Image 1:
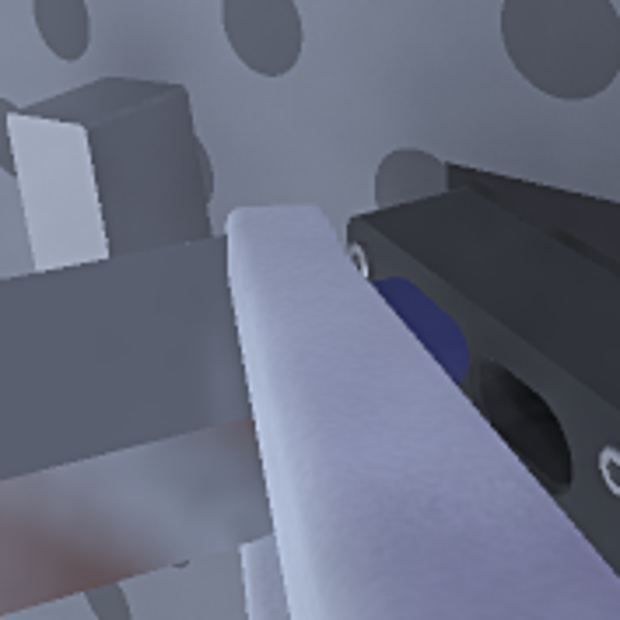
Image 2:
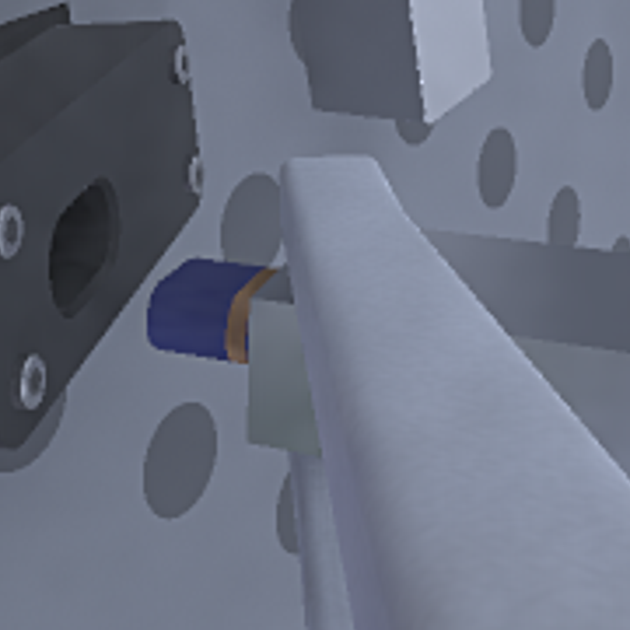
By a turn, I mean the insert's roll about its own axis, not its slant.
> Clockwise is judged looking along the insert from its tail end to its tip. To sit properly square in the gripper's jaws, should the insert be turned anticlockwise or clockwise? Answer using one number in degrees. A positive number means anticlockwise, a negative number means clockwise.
8
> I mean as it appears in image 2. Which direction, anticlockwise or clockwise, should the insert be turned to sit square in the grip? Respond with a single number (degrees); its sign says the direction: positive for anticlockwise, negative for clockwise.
8
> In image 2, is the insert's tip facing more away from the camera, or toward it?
Away
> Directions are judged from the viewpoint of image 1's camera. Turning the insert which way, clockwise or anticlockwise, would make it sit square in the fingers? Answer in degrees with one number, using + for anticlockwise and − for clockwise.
8
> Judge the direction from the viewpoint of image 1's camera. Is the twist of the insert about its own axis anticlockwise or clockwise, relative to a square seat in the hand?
Clockwise
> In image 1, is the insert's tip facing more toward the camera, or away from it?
Away
